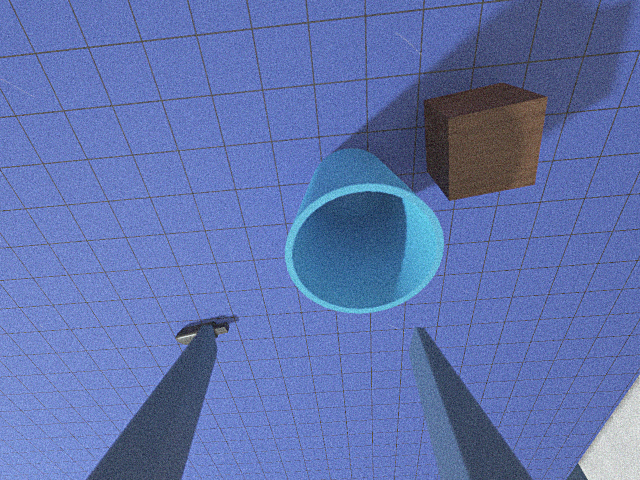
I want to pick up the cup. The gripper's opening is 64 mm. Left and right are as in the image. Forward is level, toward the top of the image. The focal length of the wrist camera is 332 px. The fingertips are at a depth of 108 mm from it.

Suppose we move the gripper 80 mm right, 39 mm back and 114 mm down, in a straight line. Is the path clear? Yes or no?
No

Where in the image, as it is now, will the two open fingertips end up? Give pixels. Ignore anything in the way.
(387, 242) and (481, 244)

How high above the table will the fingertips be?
34 mm
